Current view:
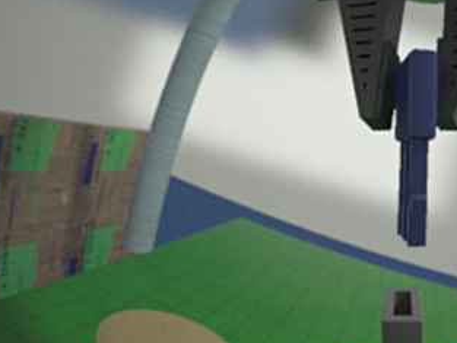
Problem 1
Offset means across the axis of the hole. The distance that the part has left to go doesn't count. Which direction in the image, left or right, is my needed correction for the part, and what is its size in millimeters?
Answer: Left, 2.2 mm
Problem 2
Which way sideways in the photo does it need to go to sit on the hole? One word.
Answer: left
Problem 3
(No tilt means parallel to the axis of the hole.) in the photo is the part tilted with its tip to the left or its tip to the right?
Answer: left
